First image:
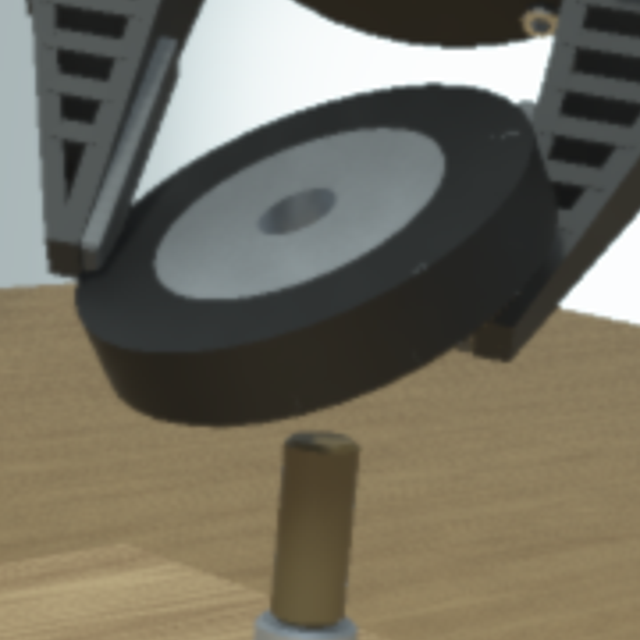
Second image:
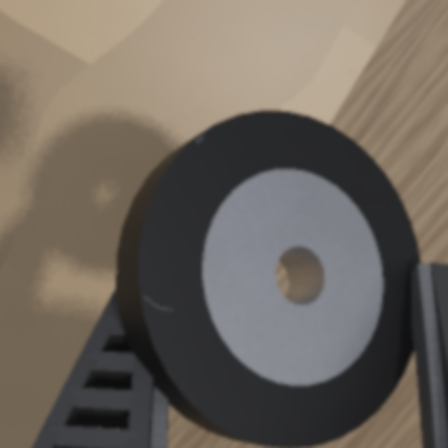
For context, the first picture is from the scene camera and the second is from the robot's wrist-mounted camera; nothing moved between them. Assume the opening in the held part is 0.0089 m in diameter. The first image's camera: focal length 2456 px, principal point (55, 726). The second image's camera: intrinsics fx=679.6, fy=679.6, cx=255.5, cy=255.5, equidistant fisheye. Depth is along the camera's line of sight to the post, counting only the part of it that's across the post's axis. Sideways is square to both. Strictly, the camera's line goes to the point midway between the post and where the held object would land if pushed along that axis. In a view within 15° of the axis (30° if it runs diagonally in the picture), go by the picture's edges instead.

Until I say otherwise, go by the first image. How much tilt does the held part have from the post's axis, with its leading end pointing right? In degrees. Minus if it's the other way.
+23.6
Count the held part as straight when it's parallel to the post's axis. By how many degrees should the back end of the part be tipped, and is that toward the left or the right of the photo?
23.6°, toward the right.
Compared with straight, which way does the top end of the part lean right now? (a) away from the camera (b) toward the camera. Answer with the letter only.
b
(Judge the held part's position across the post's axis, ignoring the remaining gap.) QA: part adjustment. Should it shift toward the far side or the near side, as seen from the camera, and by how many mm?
Far side, 1.2 mm
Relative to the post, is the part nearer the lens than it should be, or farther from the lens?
Nearer
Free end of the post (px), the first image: (322, 438)
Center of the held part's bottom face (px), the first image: (328, 289)
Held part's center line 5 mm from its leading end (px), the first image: (312, 250)
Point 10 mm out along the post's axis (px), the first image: (330, 348)
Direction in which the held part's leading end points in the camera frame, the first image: [0.39, 0.74, 0.54]
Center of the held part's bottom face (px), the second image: (265, 282)
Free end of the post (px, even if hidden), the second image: (245, 262)
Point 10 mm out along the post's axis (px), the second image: (254, 278)
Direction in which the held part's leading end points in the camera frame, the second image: [-0.51, 0.13, 0.85]
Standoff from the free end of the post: 16.5 mm
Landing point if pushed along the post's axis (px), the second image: (248, 255)
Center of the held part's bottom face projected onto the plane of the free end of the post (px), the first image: (315, 440)
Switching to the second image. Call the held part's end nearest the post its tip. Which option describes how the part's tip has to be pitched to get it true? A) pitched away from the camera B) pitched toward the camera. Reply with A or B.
B
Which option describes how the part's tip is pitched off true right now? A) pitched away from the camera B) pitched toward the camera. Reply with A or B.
A
